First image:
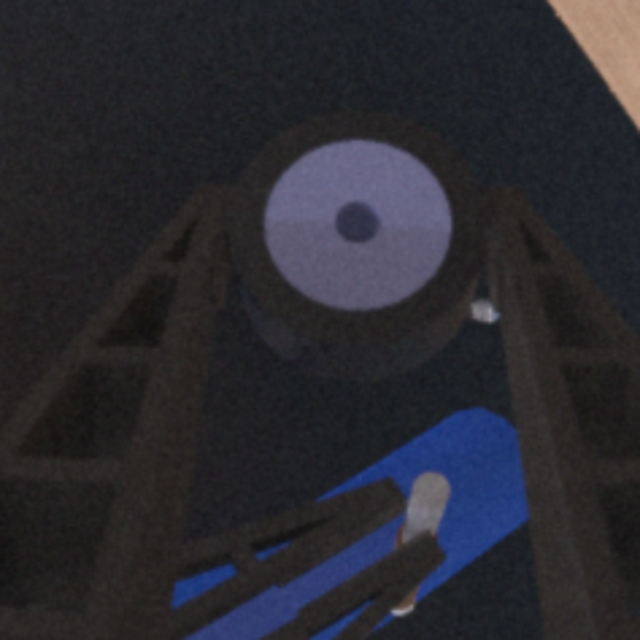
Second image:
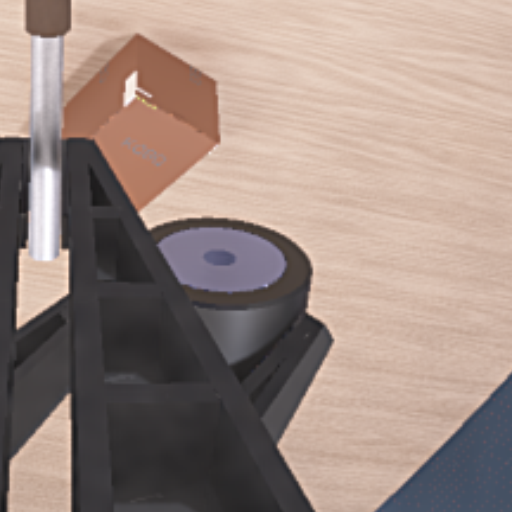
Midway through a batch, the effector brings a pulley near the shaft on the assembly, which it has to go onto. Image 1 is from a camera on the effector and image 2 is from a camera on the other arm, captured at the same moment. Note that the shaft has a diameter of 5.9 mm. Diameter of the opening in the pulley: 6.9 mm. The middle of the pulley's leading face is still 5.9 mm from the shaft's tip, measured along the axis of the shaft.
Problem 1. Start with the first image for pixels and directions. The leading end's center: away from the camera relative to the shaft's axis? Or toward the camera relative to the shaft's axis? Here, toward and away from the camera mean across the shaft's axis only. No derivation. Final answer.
Away

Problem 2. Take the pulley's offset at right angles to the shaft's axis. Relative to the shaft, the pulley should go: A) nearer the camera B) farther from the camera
A

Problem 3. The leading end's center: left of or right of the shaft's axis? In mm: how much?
Left, 15 mm

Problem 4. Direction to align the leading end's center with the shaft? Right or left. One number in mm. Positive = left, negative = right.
-15
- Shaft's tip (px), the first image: (431,490)
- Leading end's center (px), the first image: (357,269)
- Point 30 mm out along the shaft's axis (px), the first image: (444,443)
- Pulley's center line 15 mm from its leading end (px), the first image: (357,231)
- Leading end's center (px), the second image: (219,257)
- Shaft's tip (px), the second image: (44,253)
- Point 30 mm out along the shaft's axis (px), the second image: (41,381)
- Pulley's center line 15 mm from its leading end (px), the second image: (213,319)
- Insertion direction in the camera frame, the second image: [0.01, -0.93, -0.36]
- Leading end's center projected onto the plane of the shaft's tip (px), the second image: (222,232)
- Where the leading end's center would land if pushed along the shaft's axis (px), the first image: (357,283)

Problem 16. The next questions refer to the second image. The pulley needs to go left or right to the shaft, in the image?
Left
